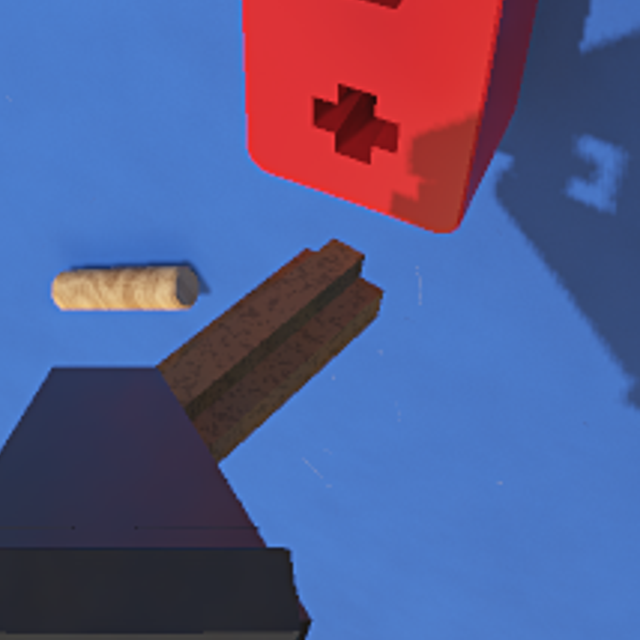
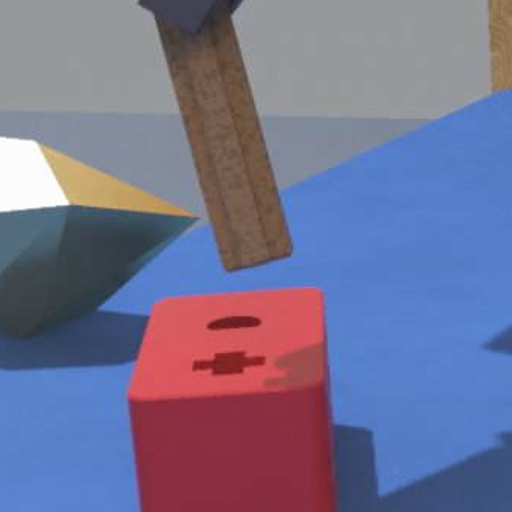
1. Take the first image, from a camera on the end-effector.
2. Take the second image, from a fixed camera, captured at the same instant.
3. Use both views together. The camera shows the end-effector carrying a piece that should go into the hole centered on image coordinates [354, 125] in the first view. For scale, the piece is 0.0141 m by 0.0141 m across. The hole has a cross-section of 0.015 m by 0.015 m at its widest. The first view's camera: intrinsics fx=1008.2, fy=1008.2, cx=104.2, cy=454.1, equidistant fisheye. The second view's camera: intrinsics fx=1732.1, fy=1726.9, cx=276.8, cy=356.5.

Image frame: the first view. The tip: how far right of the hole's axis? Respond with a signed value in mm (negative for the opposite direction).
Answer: 11.2
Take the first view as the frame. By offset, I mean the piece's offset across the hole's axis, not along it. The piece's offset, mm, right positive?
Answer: 11.2 mm
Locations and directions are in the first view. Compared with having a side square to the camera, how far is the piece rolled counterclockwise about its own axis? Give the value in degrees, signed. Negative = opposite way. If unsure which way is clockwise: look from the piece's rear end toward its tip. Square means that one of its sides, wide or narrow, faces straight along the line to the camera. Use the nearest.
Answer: 28
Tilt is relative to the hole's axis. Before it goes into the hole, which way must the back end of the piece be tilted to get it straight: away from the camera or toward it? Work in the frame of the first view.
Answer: The back end must be tilted 8° away from the camera.
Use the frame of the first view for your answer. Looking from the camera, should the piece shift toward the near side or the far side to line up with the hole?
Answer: Near side
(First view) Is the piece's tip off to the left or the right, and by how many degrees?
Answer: The right, 14°
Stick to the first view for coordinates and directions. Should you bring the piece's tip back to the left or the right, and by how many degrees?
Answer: The left, 14°
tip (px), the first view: (345, 279)
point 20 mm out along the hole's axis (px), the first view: (304, 203)
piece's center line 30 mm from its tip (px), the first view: (224, 382)
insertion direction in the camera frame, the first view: [0.52, -0.77, 0.38]
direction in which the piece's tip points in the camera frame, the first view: [0.68, -0.56, 0.47]
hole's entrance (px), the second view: (228, 363)
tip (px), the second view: (259, 264)
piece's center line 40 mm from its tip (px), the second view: (206, 66)
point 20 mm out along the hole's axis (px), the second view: (220, 270)
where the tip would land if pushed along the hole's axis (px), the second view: (269, 375)
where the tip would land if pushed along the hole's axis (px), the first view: (399, 185)
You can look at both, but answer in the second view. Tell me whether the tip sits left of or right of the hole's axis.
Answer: right
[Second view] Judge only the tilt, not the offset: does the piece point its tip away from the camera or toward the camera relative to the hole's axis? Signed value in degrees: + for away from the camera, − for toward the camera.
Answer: -13
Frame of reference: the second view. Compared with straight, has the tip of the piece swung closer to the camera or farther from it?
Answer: closer
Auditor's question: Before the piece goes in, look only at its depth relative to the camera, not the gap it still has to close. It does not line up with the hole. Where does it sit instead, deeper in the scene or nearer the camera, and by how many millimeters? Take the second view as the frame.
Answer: Nearer the camera, 10.2 mm
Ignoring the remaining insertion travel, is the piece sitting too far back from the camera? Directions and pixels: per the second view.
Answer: No.
